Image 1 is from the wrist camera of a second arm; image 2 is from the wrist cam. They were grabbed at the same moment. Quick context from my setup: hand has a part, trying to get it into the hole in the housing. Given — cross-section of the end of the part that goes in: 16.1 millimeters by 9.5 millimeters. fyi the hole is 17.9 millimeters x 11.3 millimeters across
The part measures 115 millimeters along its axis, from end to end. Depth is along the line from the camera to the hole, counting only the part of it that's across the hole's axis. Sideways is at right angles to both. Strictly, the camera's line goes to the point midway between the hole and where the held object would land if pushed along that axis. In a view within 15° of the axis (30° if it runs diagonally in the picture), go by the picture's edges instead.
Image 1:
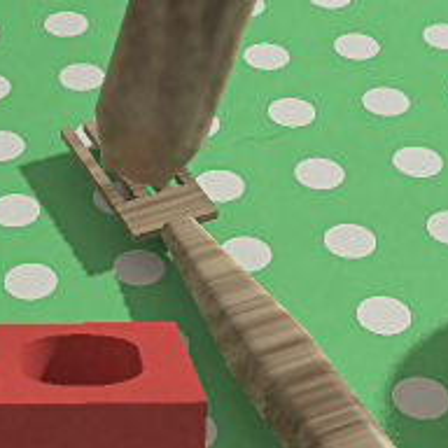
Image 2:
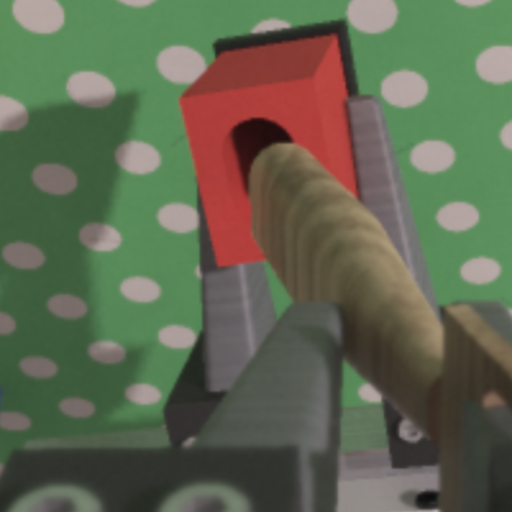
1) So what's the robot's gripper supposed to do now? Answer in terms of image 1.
Swing the part's tail end 19° to the left, pivoting on its leading end. Turn it 11° anticlockwise, as seen from its tail end. Shift the part 5 mm to the left and 1 mm toward the viewer. Then guide it straight in.

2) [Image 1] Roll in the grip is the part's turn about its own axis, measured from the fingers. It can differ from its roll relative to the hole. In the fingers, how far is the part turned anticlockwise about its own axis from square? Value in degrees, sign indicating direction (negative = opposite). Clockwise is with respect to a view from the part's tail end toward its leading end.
-1

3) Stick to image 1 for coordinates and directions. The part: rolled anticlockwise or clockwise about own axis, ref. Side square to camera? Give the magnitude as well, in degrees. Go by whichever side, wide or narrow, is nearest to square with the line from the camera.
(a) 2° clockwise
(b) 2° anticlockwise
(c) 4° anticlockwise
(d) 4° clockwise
d
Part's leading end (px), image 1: (135, 175)
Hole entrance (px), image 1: (80, 358)
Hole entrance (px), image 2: (264, 175)
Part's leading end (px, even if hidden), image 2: (279, 194)
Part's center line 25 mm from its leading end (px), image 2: (318, 242)
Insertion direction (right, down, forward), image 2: [0.04, -0.40, 0.92]
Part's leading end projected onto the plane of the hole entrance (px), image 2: (293, 163)
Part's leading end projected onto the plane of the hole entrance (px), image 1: (131, 354)

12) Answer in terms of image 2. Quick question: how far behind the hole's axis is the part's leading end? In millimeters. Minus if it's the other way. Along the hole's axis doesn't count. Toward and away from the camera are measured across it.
-4

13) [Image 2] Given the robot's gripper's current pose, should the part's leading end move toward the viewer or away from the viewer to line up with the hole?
Away
